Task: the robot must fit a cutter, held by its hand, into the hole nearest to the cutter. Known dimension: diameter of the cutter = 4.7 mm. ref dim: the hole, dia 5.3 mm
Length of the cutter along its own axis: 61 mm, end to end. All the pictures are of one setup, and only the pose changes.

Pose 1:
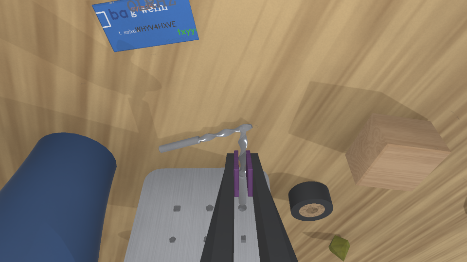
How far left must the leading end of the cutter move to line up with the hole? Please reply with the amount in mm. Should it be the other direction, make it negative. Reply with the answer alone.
0.0

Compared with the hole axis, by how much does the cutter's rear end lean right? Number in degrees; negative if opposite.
0.0
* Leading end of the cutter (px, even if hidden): (242, 202)
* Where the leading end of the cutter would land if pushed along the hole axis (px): (242, 207)

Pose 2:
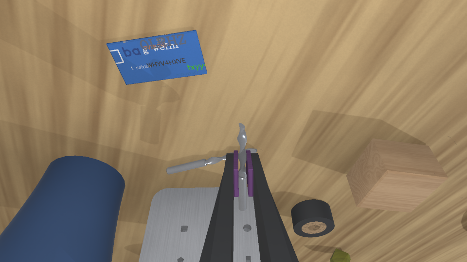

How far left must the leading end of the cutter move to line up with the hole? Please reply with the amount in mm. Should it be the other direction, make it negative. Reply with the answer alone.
-3.1

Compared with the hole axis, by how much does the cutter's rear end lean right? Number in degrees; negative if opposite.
-0.7
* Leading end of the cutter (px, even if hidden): (242, 208)
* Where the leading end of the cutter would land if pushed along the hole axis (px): (242, 226)

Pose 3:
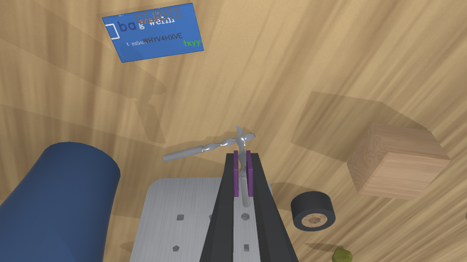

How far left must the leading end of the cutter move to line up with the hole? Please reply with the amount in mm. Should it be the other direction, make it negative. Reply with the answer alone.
0.6

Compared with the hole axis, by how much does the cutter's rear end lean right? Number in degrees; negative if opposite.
-3.8
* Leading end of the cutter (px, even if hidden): (246, 204)
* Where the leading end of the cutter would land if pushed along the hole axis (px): (246, 215)

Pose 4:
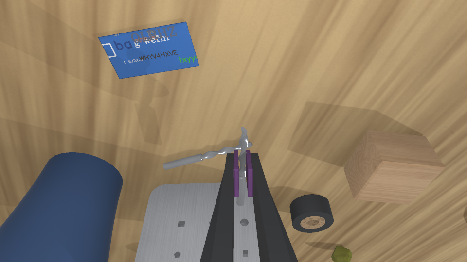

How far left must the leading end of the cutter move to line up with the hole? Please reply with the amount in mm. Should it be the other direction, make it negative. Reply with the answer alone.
-2.0

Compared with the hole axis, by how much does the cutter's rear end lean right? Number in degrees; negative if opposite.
3.0
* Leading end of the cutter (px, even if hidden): (240, 203)
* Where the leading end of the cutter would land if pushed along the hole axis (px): (241, 219)
